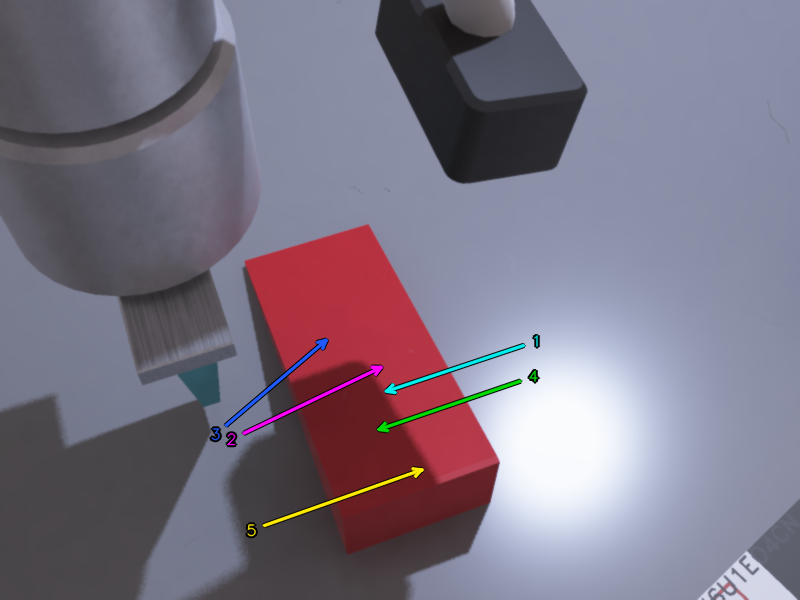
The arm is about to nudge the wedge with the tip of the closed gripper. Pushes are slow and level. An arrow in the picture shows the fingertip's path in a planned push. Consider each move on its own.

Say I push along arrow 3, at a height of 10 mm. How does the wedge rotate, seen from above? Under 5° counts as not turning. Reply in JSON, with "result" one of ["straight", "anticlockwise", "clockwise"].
{"result": "clockwise"}

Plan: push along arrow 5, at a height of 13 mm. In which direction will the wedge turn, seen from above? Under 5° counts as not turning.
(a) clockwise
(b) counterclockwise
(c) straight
b
